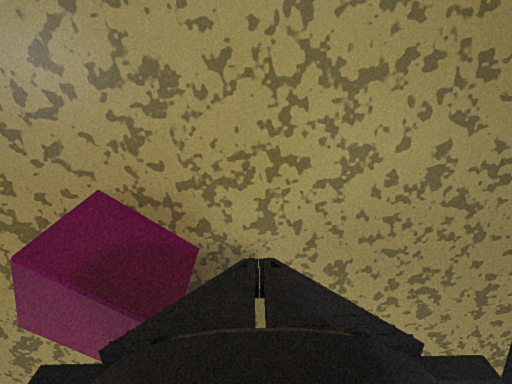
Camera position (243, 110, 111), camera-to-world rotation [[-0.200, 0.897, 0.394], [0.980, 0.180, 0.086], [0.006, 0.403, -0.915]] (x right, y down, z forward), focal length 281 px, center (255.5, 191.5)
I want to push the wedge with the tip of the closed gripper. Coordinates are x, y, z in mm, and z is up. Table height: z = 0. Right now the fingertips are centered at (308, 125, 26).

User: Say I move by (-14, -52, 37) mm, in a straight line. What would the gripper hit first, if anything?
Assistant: Nothing

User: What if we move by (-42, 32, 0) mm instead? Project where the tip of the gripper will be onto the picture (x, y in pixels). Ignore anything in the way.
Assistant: (382, 176)

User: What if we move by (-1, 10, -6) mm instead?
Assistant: (284, 257)
